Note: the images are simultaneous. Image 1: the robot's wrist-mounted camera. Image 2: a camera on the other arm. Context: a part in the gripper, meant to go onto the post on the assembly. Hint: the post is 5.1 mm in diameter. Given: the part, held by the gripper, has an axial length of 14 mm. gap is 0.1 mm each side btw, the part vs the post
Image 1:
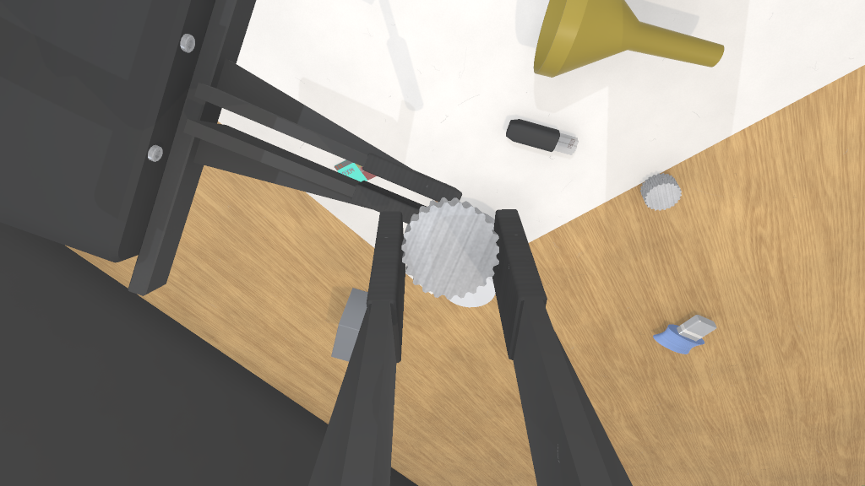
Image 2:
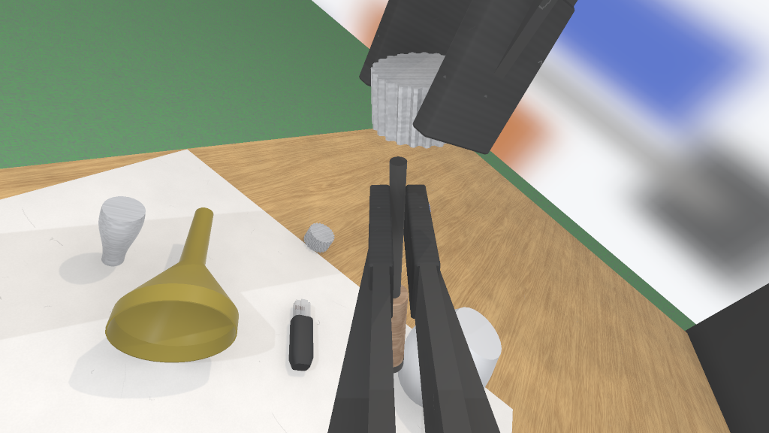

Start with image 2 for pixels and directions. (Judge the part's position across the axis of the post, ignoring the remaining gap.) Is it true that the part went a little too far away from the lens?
No

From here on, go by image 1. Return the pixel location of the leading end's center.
(448, 241)

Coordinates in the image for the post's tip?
(456, 220)

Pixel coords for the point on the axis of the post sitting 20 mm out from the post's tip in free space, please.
(462, 230)

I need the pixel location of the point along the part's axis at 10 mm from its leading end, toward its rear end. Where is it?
(450, 248)

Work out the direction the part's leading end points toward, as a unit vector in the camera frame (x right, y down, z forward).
[-0.02, -0.19, 0.98]

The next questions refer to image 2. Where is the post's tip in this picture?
(398, 161)

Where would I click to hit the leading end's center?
(420, 123)

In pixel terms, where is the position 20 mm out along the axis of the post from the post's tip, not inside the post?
(400, 93)

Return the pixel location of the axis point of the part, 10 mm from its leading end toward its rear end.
(423, 86)

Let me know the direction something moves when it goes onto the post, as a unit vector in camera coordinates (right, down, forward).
[-0.01, 0.76, 0.65]

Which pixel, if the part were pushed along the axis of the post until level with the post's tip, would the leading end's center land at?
(417, 163)

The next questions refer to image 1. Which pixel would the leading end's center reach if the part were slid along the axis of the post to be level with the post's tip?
(446, 233)

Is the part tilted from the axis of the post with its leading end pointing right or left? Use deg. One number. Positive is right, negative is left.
0
